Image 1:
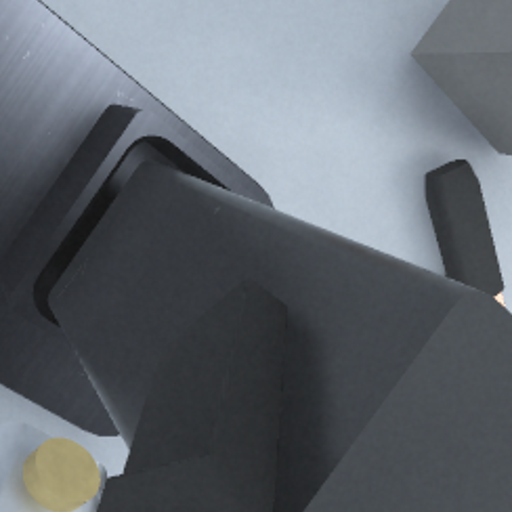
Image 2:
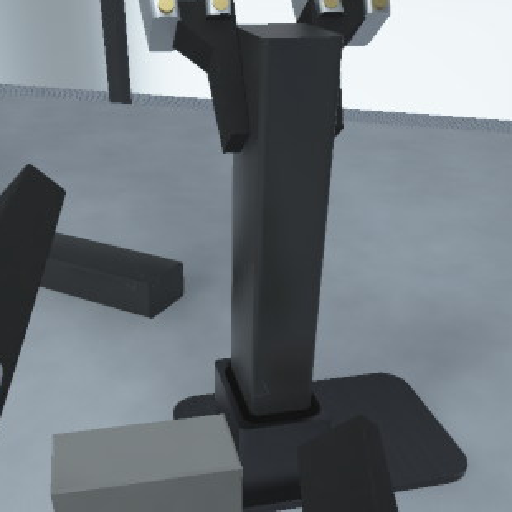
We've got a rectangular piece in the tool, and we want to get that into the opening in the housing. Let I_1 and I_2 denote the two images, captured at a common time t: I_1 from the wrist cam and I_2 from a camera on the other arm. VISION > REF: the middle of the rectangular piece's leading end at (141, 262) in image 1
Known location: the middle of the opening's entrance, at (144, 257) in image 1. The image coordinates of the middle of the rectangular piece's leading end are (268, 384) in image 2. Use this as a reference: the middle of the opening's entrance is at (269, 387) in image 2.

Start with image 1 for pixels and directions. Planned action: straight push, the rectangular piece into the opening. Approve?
Yes. It's lined up and straight, so slide it straight in.
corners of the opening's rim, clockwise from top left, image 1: (147, 129), (254, 215), (142, 373), (27, 301)
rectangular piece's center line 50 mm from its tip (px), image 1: (212, 324)
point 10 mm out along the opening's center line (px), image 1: (156, 266)
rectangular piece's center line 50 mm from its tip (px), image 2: (274, 259)
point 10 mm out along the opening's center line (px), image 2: (270, 364)
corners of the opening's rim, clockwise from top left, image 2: (222, 363), (288, 355), (322, 413), (247, 424)
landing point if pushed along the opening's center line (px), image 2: (268, 385)
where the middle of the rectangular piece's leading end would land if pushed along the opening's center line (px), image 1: (140, 262)
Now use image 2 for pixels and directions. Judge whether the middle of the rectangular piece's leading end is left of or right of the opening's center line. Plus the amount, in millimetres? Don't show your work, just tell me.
0 mm
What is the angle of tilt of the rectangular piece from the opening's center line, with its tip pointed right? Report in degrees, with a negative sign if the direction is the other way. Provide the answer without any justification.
0
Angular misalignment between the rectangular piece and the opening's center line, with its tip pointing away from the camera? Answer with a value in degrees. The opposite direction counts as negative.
0
